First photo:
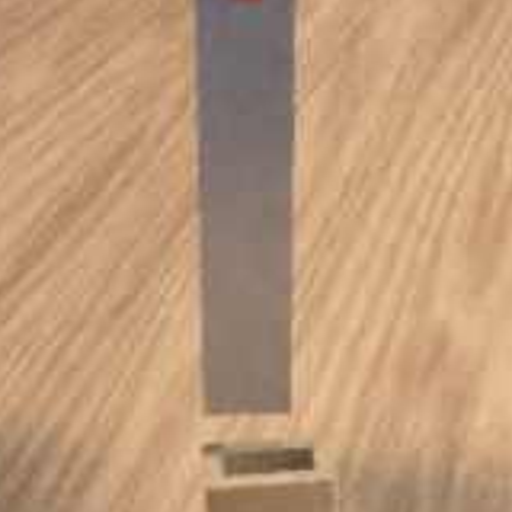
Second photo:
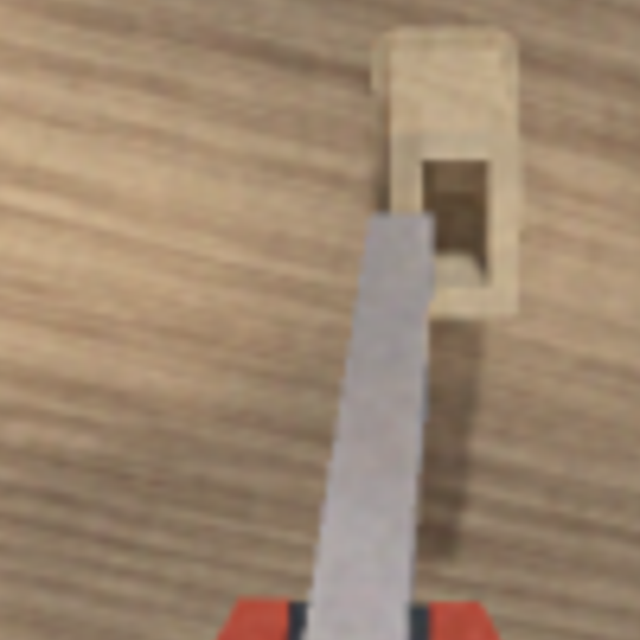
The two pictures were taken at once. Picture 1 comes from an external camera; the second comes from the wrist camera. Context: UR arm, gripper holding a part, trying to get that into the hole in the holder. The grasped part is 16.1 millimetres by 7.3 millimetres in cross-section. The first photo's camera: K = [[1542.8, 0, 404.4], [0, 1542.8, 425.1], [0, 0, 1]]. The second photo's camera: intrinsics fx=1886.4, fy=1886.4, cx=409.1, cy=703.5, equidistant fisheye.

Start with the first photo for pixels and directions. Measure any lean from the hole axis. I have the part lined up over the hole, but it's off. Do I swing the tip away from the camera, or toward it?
Away from the camera.

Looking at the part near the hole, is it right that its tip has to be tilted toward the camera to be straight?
No

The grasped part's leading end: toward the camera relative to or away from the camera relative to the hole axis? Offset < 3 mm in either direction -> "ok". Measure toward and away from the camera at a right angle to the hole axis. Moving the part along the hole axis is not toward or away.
Away
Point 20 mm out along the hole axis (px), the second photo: (462, 294)
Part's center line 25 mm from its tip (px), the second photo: (390, 365)

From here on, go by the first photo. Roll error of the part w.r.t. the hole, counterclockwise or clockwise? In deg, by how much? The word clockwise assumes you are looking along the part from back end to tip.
3° clockwise

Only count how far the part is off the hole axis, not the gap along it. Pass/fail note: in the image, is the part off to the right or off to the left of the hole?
Off to the left

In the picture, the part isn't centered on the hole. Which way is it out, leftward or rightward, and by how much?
Leftward, 3 mm
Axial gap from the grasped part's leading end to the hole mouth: 8 mm
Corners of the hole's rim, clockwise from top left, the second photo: (420, 161), (489, 159), (489, 288), (423, 290)
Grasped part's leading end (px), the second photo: (399, 278)
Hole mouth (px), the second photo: (455, 225)
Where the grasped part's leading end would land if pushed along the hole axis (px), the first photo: (249, 443)
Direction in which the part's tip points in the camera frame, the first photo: [-0.04, 0.88, 0.47]

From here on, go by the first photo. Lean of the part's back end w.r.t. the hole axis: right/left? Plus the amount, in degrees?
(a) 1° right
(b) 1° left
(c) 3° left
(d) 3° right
d
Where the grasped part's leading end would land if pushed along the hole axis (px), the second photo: (398, 251)
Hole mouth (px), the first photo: (268, 461)
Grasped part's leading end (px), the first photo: (247, 405)
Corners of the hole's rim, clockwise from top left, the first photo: (222, 453), (311, 446), (315, 469), (223, 476)

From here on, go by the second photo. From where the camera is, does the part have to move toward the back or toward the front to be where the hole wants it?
front
